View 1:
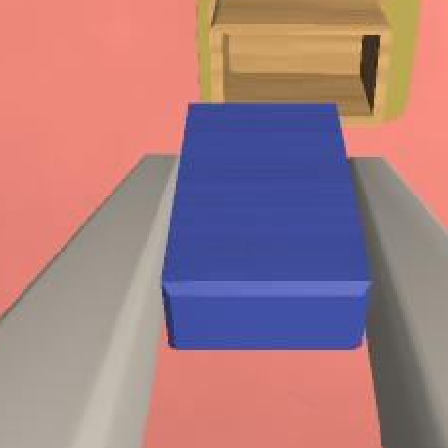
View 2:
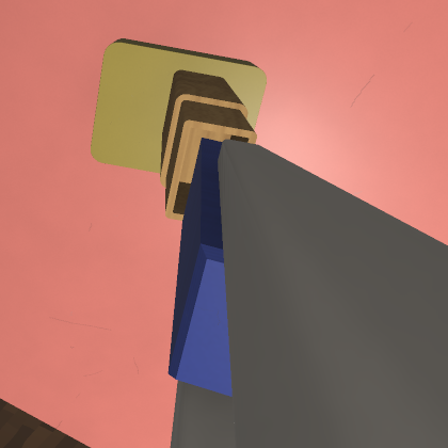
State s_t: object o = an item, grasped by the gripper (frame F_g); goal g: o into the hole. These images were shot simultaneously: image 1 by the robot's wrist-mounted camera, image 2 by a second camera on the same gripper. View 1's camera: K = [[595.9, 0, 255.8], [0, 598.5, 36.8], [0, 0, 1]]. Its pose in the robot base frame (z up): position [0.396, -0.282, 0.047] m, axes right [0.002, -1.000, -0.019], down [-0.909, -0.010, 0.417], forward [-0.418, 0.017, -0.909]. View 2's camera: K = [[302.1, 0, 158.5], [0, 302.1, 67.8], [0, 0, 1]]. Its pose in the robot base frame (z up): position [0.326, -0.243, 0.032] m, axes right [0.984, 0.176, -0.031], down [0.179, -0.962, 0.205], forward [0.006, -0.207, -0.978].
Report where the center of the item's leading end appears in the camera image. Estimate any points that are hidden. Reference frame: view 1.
[262, 128]
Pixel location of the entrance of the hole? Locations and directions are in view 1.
[299, 77]
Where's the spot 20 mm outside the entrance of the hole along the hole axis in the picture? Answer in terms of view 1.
[305, 143]
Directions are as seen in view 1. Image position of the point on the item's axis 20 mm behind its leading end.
[264, 231]
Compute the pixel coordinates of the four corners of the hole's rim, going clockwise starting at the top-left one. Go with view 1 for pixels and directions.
[222, 34], [380, 35], [372, 117], [224, 115]
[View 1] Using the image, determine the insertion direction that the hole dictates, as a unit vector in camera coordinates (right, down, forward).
[0.02, -0.42, 0.91]
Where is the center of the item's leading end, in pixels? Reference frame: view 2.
[216, 184]
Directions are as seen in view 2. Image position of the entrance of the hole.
[209, 176]
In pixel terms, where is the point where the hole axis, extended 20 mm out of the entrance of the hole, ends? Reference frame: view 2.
[221, 228]
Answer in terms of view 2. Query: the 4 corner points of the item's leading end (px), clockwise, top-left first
[205, 140], [247, 149], [226, 225], [187, 216]
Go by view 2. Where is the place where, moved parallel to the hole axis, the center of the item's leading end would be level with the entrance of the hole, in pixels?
[208, 155]
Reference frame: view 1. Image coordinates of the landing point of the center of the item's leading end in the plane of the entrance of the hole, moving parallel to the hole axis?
[263, 85]
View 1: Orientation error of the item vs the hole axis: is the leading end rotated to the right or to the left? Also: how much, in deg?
1.0° left
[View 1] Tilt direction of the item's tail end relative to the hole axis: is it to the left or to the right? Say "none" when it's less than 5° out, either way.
none
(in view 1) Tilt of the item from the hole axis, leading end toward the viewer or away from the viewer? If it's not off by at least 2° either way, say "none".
Toward
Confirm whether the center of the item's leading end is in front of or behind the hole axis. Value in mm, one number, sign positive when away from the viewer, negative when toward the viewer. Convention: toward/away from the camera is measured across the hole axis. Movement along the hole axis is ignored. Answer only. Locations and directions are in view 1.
1
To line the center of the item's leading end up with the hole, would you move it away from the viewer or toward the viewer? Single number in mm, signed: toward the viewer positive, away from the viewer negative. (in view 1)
1
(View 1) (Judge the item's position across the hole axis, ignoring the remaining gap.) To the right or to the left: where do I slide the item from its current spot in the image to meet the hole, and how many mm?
To the right, 6 mm
